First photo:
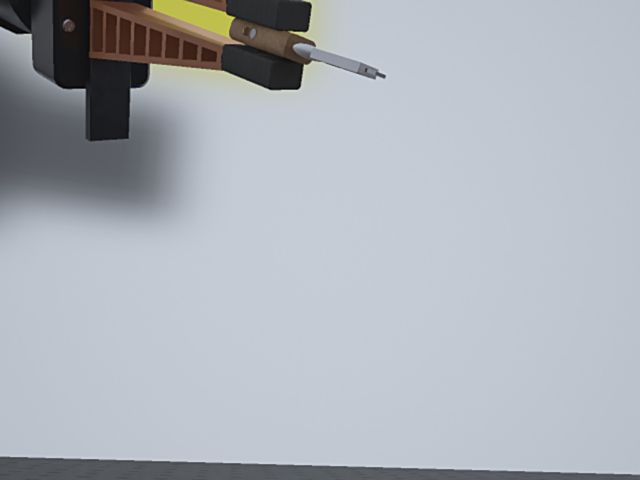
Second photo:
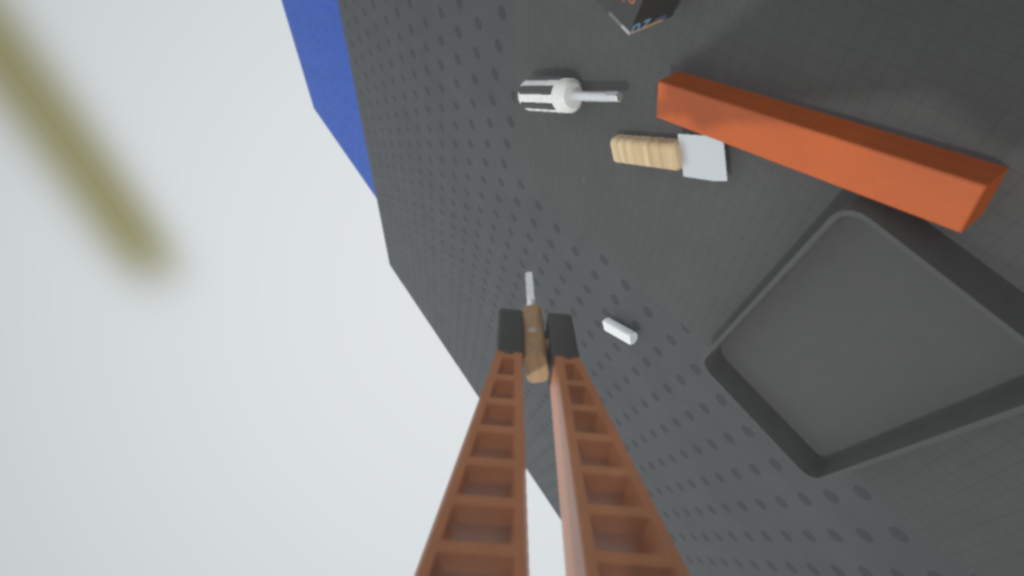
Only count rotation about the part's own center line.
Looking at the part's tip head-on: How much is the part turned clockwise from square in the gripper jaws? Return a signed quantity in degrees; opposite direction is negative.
14.8

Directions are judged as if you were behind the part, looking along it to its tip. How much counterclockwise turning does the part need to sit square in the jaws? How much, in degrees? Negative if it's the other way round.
-14.8

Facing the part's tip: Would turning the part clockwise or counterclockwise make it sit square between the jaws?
Counterclockwise

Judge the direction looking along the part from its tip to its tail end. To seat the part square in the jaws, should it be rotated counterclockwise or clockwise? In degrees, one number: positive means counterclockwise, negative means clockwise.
14.8
